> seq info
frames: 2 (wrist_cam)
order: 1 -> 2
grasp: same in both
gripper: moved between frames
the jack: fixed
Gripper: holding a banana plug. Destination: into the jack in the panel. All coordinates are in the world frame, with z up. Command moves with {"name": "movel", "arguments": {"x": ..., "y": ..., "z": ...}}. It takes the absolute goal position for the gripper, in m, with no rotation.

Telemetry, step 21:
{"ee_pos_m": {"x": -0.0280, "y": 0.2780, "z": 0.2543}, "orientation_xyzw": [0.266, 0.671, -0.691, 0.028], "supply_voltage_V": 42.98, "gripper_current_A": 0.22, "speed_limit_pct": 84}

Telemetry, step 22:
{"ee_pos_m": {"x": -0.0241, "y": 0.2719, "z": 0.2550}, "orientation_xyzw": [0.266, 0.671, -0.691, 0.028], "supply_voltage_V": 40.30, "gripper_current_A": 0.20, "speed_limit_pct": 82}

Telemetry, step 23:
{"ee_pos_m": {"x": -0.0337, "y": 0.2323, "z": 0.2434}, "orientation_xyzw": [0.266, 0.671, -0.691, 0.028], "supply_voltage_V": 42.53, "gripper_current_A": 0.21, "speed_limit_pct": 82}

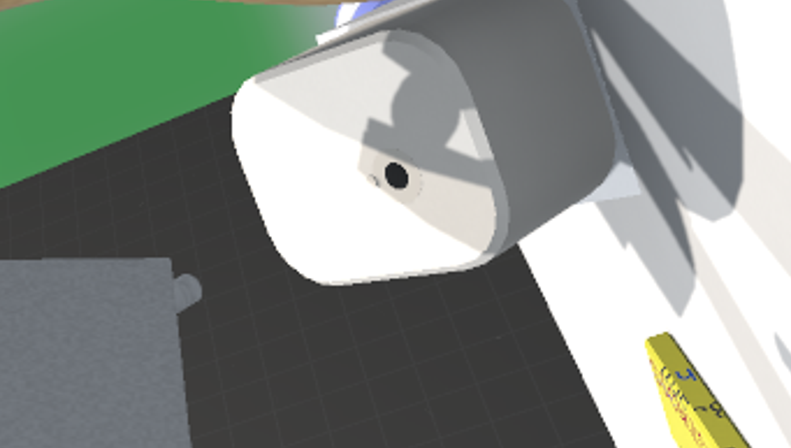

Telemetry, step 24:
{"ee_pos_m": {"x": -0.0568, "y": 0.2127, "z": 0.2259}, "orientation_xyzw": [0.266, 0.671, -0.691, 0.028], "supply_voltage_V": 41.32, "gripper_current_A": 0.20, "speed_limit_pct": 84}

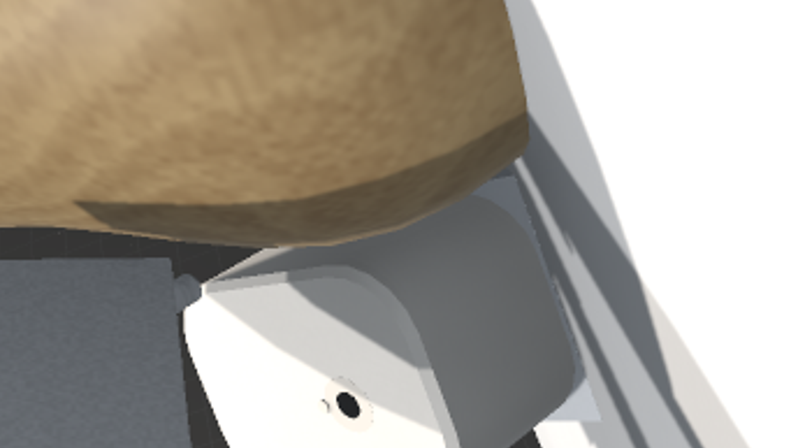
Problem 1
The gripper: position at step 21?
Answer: {"x": -0.0280, "y": 0.2780, "z": 0.2543}
